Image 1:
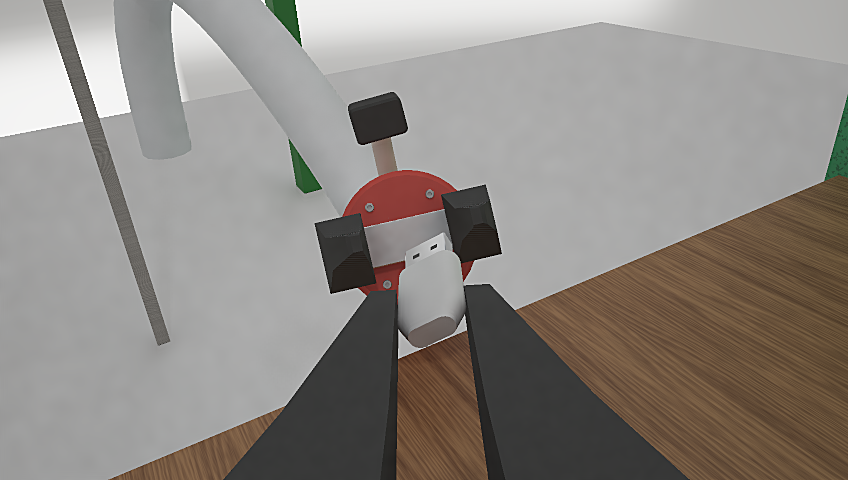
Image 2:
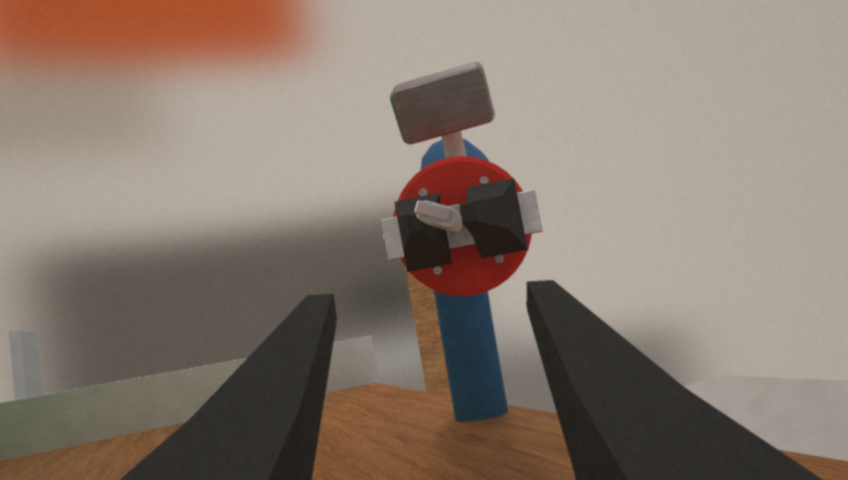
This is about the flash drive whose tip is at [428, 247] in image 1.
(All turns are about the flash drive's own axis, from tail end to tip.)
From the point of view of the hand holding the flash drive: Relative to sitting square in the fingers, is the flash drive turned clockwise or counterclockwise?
counterclockwise
